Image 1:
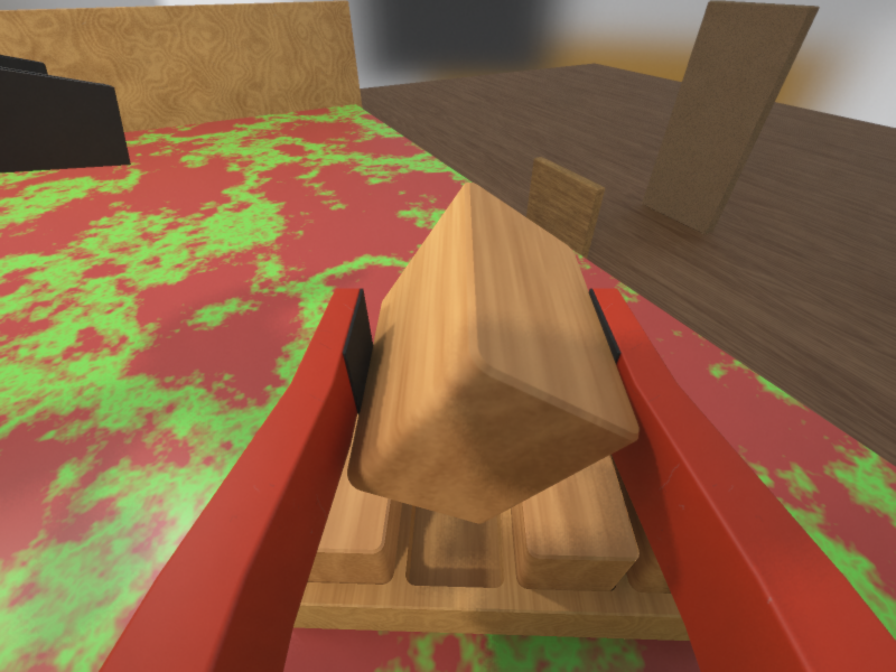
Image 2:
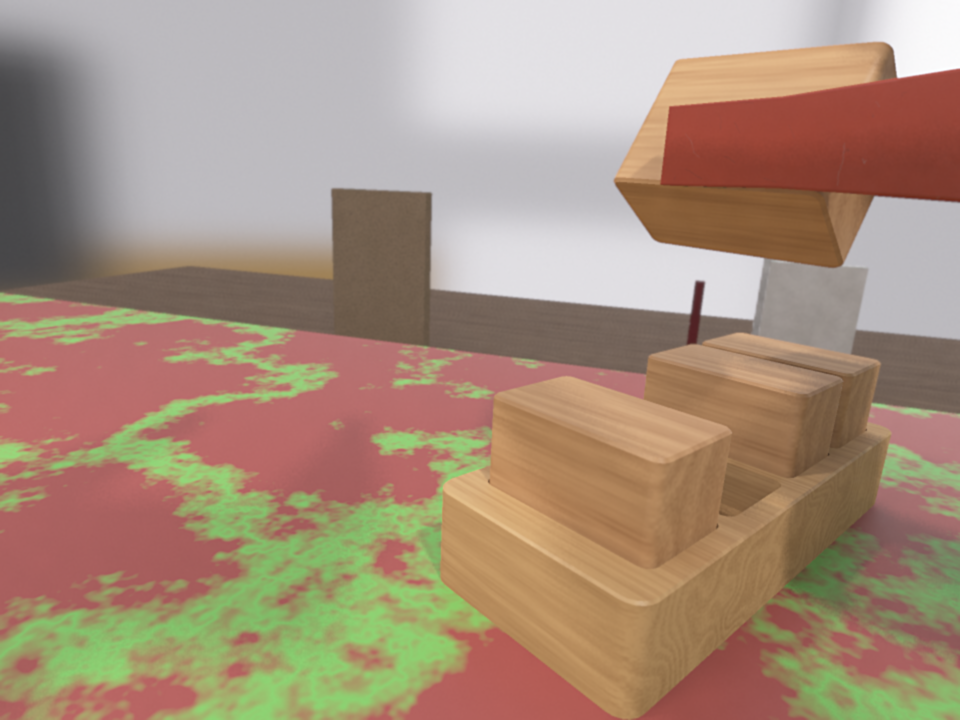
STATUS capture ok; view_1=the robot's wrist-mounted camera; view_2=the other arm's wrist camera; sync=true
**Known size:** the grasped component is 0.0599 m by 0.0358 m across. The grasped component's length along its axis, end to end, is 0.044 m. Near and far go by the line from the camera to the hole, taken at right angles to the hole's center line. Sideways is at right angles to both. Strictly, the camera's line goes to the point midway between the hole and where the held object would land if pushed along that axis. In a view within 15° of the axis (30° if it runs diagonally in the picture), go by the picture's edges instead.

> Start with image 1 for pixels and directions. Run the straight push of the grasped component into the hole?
No. Tilt the grasped component's rear end 33 deg left and 4 deg to the far side, pivoting on its leading end. Shift the grasped component 9 mm right and 9 mm to the far side. Then guide it straight in.
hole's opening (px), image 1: [456, 505]
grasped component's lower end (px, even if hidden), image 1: [427, 397]
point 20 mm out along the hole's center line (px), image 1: [456, 481]
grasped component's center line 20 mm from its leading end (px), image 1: [471, 354]
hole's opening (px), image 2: [671, 465]
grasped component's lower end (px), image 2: [720, 223]
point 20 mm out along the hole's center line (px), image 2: [679, 410]
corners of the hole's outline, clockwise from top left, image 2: [568, 449], [628, 426], [785, 483], [731, 519]
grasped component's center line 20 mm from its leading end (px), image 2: [749, 164]
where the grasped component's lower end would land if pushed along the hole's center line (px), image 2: [683, 482]
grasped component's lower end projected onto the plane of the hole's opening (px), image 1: [435, 527]
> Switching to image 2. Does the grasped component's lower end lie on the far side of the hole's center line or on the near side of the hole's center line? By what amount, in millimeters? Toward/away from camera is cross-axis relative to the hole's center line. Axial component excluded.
12 mm to the near side
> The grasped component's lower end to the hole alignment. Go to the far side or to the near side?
far side
